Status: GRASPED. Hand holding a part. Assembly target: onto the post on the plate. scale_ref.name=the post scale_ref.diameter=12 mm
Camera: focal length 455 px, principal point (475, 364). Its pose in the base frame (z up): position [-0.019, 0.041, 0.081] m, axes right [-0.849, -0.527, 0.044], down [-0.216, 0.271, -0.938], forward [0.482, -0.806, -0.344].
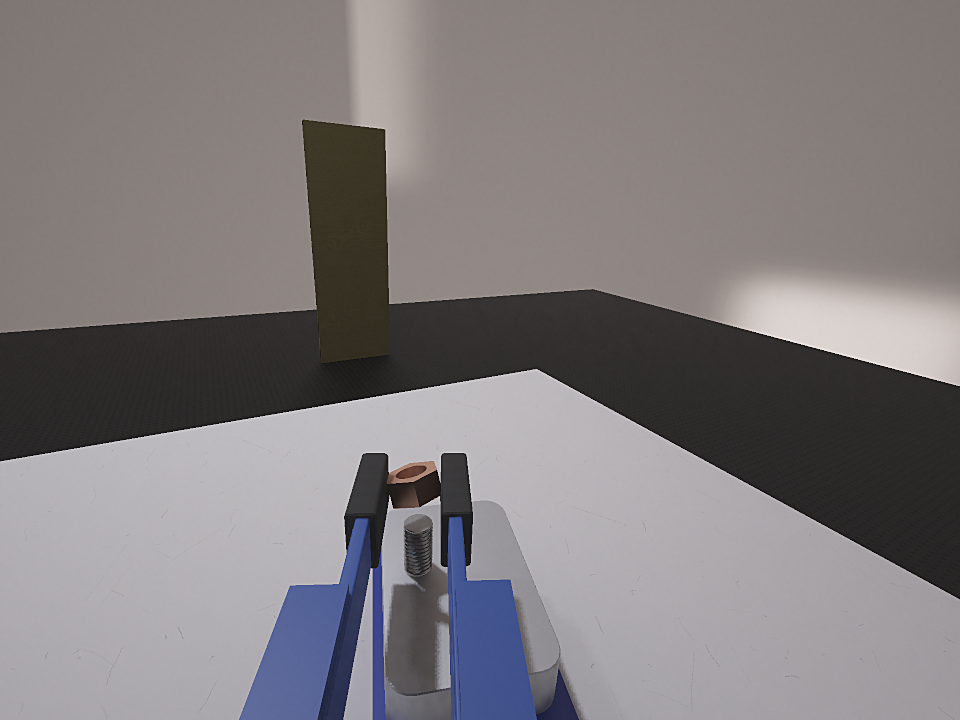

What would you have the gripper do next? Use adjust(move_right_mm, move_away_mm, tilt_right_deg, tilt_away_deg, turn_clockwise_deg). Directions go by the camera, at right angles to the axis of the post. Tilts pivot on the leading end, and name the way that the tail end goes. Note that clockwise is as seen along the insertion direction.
adjust(0.3, 1.5, 13, -14, 0)
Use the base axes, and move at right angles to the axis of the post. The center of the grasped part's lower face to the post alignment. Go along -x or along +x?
+x
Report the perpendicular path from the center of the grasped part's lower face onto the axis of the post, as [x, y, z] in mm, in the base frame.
[0.7, -1.4, 0.0]
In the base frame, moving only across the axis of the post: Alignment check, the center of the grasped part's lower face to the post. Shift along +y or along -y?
-y
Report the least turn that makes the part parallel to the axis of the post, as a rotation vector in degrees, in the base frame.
[-2, -19, 0]
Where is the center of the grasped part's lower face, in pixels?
(417, 496)
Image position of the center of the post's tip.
(418, 522)
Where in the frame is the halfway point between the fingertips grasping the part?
(414, 476)
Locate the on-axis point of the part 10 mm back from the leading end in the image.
(411, 472)
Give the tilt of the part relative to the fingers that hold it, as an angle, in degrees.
103
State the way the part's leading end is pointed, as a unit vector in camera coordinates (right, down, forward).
[0.22, 0.97, 0.14]
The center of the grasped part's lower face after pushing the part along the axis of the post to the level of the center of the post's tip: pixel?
(417, 525)
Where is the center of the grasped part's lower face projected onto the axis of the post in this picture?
(418, 494)
